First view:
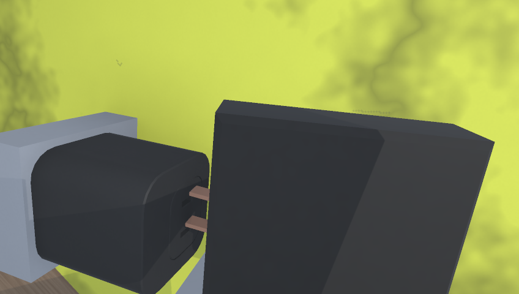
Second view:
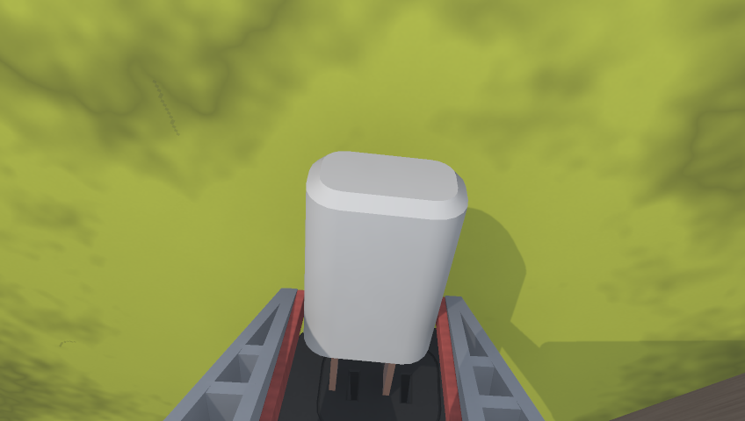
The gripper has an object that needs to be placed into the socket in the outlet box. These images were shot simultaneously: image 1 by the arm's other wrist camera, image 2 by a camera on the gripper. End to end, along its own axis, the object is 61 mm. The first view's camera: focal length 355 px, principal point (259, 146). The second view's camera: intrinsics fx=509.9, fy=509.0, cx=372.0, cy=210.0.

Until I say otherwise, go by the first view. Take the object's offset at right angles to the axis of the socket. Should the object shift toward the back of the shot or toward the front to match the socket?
Toward the back
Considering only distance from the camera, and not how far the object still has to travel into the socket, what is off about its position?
It is too close to the camera
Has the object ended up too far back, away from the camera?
No
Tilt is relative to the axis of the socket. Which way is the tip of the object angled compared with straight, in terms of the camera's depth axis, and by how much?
Toward the camera, 8°
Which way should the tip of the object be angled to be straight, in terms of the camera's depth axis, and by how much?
Away from the camera, 8°
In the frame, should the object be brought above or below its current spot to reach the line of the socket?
Below
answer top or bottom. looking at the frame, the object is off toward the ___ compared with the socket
top
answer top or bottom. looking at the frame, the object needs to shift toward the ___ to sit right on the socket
bottom
